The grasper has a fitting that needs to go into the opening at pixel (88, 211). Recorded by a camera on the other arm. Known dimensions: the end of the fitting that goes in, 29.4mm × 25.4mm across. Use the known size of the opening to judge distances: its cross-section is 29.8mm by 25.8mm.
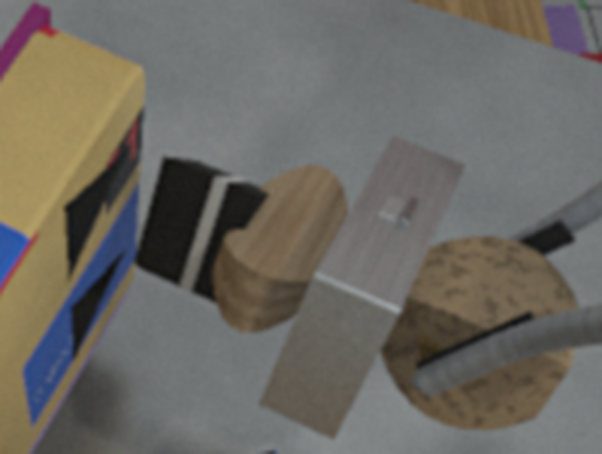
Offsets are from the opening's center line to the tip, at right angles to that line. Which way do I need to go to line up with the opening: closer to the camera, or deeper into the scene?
Closer to the camera.

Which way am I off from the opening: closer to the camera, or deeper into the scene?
Deeper into the scene.

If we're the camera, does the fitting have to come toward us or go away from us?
toward us

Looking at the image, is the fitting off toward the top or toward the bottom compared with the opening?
It's off toward the top of the image.

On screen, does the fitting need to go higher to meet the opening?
No
